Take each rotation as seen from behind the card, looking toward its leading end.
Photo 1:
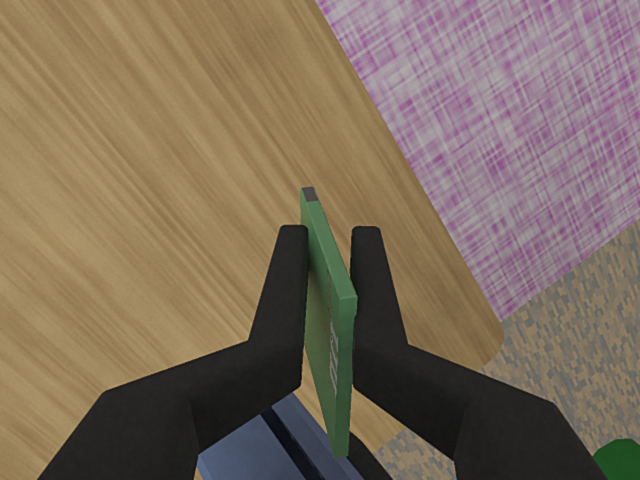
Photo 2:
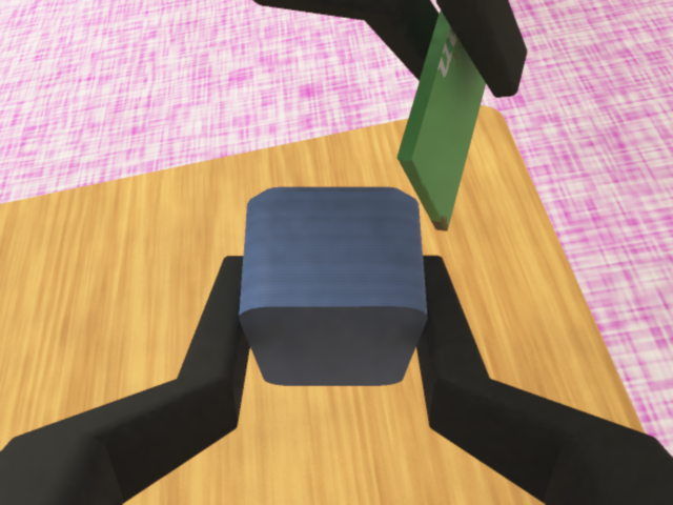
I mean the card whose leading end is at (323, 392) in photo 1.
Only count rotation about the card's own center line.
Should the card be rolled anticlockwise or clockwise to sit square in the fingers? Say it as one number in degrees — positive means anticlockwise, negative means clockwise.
-14
